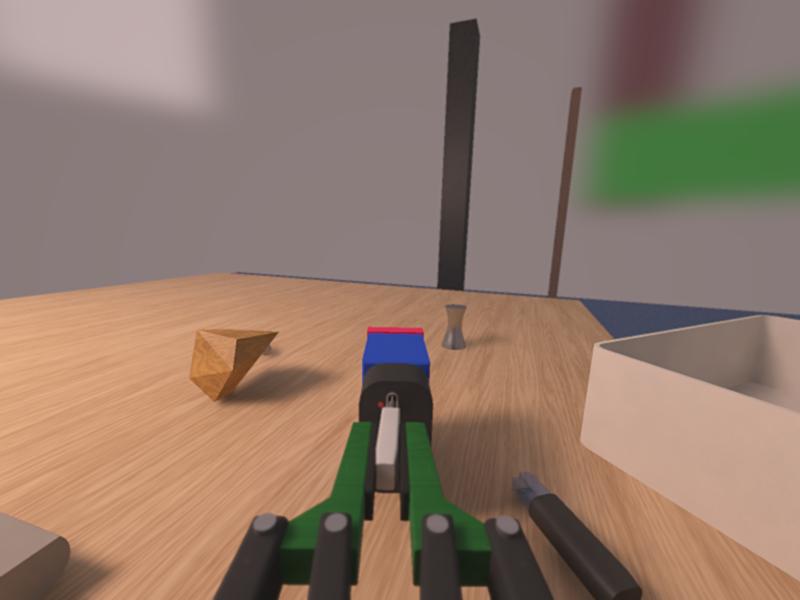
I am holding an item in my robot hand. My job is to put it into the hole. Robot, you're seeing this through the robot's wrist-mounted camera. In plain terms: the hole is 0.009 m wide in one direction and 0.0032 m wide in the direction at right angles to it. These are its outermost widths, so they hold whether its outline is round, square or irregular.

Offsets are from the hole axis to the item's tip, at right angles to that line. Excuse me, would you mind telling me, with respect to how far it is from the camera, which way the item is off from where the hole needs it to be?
Too far from the camera
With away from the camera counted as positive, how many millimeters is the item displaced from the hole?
0.8 mm
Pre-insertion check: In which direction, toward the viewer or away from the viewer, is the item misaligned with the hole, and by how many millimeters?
Away from the viewer, 0.8 mm
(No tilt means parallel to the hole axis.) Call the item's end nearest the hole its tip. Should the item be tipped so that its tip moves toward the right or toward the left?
Its tip should move toward the left.
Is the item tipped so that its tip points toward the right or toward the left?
Its tip points toward the right.
